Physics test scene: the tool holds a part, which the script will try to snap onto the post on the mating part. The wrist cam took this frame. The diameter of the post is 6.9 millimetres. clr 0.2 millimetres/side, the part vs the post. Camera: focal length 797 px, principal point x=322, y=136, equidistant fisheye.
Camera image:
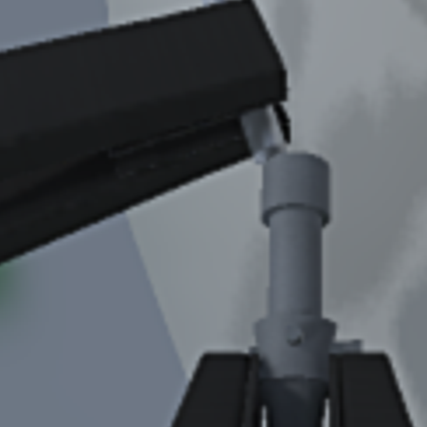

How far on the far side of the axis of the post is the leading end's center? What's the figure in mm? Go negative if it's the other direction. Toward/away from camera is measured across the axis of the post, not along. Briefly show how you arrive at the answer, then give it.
Leading end at x=296, y=167, post at x=273, y=161
Gap along the axis ≈ 3.6 mm
Pushed straight on, it lands at x=290, y=152
Its miss has a component of 3.0 px closer to the camera
Scale that way ≈ 2.67 px/mm
Offset = 3.0 / 2.67 = 1.1 mm
Answer: -1.1
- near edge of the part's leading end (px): x=290, y=150
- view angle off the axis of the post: 59°
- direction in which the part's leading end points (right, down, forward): [-0.01, -0.85, 0.52]
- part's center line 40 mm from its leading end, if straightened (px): x=368, y=363
